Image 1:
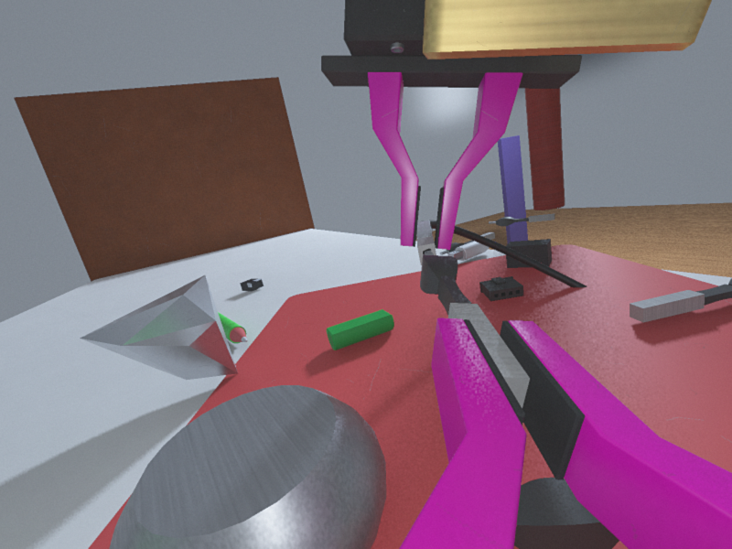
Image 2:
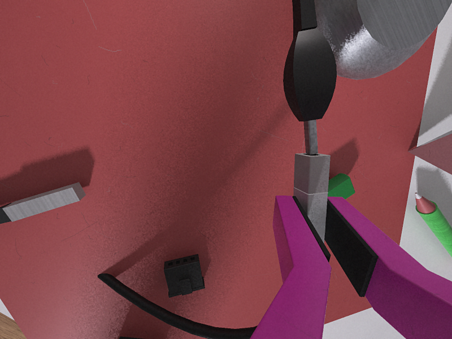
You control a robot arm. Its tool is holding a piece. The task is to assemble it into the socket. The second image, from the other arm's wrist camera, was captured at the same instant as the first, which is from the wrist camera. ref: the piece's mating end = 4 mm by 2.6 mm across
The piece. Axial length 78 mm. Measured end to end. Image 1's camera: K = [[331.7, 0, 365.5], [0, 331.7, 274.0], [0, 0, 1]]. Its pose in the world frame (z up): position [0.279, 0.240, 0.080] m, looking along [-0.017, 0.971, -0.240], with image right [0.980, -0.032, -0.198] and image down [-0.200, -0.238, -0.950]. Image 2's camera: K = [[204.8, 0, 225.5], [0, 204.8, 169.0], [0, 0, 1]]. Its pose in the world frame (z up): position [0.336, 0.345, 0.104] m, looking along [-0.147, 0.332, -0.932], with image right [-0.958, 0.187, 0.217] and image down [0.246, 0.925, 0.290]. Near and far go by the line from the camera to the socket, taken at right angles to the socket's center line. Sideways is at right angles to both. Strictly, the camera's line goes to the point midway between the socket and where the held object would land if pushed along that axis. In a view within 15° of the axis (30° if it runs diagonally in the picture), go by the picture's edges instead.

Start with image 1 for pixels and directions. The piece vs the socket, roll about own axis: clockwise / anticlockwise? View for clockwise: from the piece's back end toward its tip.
Clockwise
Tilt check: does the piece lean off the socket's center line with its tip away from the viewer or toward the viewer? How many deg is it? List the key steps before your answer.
Tip at (427, 255)
50 mm back along its center line: (461, 315)
If it were straight, that would be at (436, 318)
The difference has a component of 0.1 px away from the viewer
At about 3.54 px/mm, that's 0.1 / 3.54 = 0.0 mm
Its back end leans asin(0.0 / 50) = 0° that way
Final answer: 0°
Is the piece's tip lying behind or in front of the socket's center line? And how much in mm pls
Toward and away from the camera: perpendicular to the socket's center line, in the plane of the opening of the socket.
0.0 mm
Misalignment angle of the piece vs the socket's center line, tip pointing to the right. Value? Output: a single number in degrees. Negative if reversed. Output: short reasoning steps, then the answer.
Tip at (427, 255)
50 mm back along its center line: (461, 315)
If it were straight, that would be at (436, 318)
The difference has a component of 25.6 px to the right
At about 4.12 px/mm, that's 25.6 / 4.12 = 6.2 mm
Its back end leans asin(6.2 / 50) = 7° that way, so its tip points to the left
Final answer: -7
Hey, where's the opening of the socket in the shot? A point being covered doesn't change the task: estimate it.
(427, 254)
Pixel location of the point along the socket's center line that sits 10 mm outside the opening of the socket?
(428, 263)
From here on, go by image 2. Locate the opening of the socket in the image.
(311, 154)
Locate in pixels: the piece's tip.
(312, 153)
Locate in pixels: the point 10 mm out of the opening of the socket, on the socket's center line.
(313, 120)
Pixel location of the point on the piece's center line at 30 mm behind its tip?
(305, 42)
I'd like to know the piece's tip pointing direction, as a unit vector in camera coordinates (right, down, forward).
[0.15, 0.96, 0.22]
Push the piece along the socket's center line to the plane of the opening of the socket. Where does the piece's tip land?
(312, 154)
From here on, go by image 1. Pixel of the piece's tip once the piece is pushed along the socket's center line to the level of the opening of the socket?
(427, 254)
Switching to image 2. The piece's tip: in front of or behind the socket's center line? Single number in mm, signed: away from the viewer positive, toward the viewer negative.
0.0
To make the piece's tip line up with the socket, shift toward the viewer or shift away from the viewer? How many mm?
0.0 mm
